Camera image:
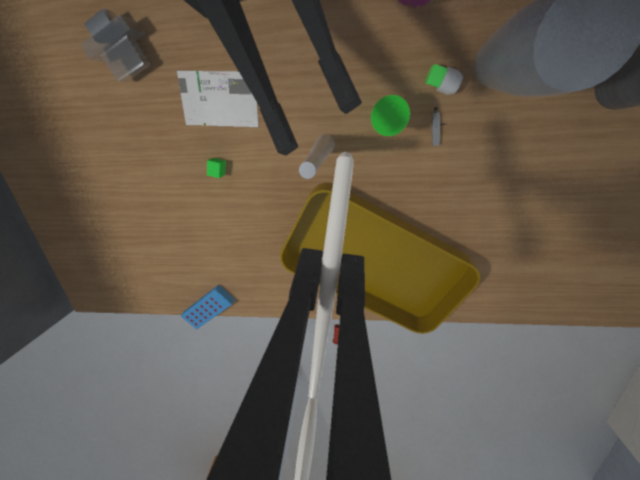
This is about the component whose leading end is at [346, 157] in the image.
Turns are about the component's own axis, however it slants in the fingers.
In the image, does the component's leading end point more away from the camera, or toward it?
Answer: Away
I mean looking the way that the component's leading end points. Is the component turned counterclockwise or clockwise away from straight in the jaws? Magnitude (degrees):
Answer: Counterclockwise, 3°
